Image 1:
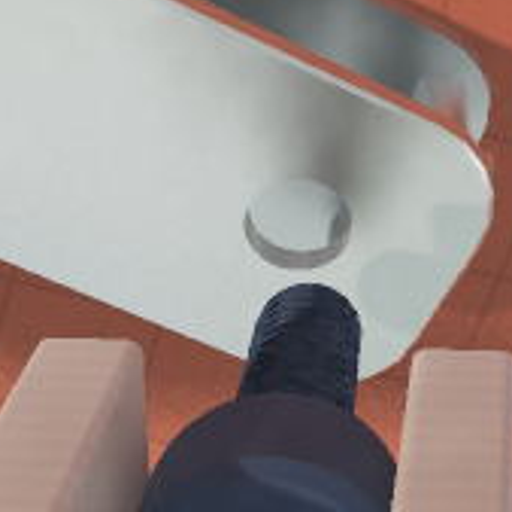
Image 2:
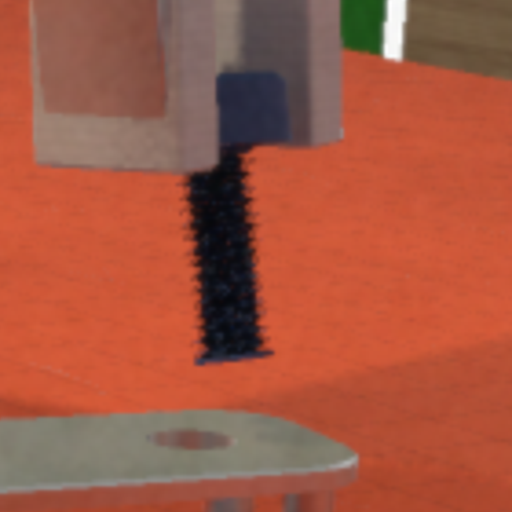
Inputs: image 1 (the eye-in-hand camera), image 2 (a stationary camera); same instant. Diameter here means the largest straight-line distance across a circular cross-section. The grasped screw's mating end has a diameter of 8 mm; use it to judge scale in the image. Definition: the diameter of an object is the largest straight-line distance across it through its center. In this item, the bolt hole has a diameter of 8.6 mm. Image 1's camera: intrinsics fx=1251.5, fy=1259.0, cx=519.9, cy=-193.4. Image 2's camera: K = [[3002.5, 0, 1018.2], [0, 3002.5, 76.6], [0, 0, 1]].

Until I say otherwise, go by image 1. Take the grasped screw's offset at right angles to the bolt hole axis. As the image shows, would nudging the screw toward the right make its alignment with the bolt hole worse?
Yes
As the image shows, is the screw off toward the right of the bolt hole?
Yes
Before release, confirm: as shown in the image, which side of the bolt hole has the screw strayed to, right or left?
Right
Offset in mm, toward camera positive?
-2.8 mm
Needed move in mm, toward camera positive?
2.8 mm
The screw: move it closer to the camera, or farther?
Closer
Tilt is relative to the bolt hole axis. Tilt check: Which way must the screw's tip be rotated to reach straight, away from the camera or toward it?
The tip must be rotated 13° toward the camera.
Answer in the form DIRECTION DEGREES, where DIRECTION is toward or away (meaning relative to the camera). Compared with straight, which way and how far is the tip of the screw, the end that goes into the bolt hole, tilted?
away 13
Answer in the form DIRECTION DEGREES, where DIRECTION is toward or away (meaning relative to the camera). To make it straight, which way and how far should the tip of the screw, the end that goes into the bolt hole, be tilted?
toward 13
